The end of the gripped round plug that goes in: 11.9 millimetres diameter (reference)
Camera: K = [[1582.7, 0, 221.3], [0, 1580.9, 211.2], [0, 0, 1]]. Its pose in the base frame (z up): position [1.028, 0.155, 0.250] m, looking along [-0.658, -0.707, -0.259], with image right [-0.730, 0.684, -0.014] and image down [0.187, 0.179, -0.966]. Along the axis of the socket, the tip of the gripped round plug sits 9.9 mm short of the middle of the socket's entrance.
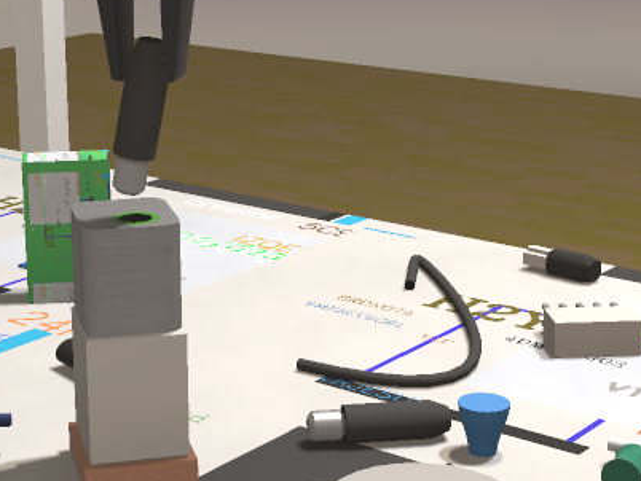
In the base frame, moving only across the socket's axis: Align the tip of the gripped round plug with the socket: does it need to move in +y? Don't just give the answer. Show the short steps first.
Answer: Move right ≈ 2.4 mm, along [-0.77, 0.64, 0.00]
Move away from the camera ≈ 0.2 mm, along [-0.64, -0.77, 0.00]
y: 2.4 × 0.64 + 0.2 × -0.77 = 1.4 mm
Final answer: Yes
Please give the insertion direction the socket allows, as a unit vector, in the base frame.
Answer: [0.00, 0.00, -1.00]
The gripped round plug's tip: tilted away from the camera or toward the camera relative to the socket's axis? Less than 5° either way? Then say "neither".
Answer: neither
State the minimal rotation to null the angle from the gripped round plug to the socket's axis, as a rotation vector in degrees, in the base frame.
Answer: [9, 7, 0]
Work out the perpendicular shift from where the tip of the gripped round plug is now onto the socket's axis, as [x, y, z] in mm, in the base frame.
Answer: [-2.0, 1.4, 0.0]
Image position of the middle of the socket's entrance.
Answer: (135, 218)
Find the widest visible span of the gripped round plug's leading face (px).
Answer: 23
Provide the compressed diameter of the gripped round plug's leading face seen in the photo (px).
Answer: 7
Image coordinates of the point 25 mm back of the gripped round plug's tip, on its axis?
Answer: (138, 125)
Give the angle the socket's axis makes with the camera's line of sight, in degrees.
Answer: 75
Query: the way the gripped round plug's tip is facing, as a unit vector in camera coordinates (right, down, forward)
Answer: [-0.18, 0.94, 0.29]
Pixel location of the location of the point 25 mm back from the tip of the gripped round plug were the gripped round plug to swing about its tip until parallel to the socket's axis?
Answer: (125, 123)
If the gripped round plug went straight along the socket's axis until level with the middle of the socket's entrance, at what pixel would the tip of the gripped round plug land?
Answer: (128, 218)
